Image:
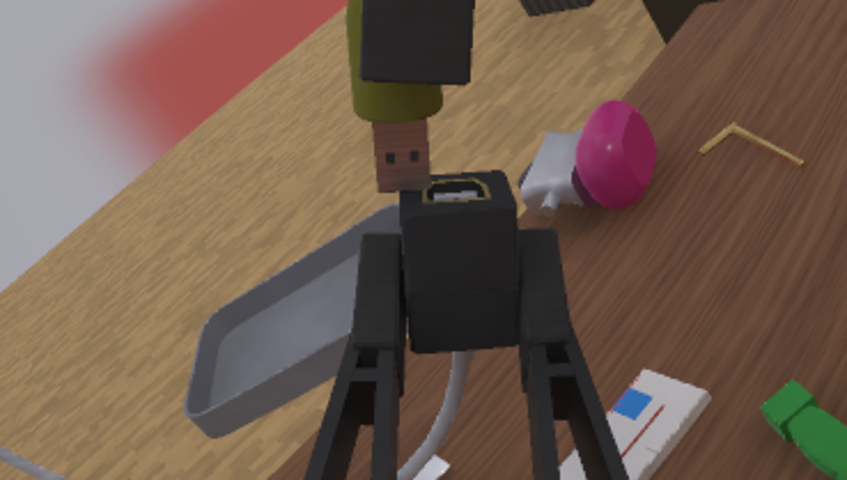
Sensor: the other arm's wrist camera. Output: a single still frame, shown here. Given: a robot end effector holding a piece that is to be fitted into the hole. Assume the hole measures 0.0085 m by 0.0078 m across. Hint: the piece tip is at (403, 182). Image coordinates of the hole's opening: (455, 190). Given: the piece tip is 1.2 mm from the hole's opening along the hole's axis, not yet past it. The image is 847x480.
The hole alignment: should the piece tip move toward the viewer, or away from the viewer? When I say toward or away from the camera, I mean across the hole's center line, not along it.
toward
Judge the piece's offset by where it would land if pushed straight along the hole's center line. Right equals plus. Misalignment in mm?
-8 mm
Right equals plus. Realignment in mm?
8 mm
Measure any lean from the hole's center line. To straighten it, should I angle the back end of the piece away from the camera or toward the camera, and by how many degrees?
Away from the camera, 4.7 degrees
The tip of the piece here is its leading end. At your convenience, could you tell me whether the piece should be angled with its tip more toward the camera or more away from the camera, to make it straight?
Toward
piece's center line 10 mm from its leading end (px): (399, 121)
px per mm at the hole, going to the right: 6.6
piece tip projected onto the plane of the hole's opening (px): (404, 189)
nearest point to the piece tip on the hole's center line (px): (454, 182)
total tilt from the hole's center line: 4.7 degrees
